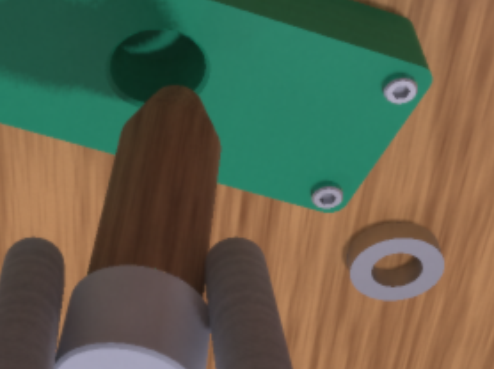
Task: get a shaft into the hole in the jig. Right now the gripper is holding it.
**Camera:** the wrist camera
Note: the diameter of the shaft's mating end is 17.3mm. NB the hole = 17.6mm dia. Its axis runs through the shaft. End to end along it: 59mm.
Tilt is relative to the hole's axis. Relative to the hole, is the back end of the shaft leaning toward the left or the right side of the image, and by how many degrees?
Toward the left side, 9 degrees
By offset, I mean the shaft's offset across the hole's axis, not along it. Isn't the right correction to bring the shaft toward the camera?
Yes
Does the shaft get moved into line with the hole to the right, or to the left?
left
